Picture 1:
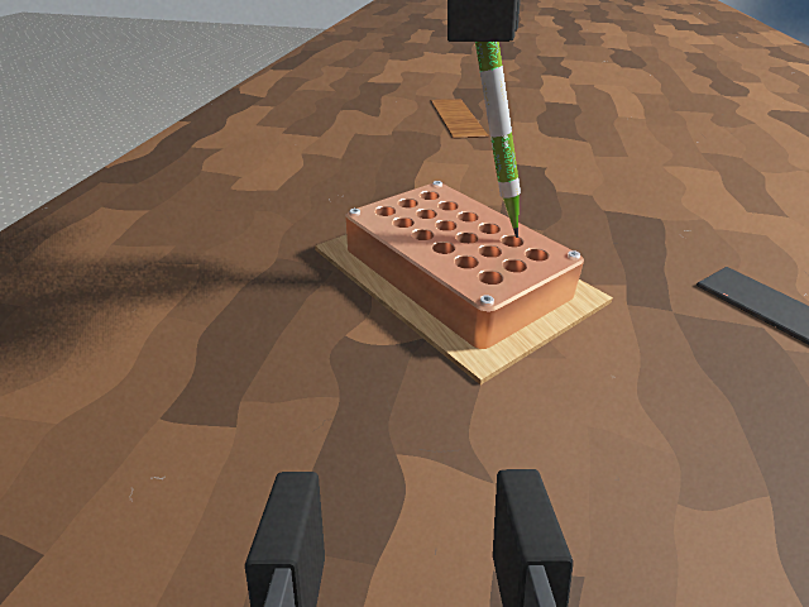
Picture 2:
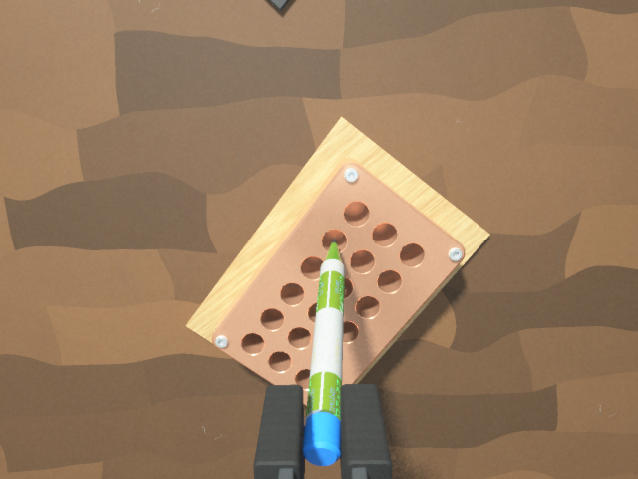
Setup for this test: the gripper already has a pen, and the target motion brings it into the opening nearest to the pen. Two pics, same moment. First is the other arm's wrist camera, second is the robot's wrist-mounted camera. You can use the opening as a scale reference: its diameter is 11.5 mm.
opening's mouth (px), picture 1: (512, 240)
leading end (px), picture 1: (516, 237)
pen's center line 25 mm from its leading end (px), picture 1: (509, 191)
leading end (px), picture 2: (334, 238)
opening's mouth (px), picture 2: (334, 241)
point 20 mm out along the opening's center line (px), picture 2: (336, 254)
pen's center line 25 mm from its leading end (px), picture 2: (332, 270)
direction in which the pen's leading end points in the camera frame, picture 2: [0.06, -0.53, 0.85]
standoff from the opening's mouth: 2 mm
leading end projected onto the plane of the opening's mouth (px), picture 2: (334, 237)
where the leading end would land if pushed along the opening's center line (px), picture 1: (516, 241)
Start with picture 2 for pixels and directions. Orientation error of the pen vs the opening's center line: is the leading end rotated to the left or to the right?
right
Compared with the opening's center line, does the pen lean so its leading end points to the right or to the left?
right
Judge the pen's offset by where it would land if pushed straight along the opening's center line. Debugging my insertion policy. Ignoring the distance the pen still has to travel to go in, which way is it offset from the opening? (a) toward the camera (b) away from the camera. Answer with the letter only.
a
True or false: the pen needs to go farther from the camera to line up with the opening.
True
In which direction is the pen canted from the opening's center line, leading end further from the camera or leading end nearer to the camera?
nearer
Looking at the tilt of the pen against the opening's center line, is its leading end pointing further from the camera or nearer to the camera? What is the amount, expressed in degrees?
16 degrees nearer
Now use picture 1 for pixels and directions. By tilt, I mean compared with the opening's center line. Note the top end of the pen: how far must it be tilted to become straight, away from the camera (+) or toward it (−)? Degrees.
-4°
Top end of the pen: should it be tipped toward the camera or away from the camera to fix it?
toward
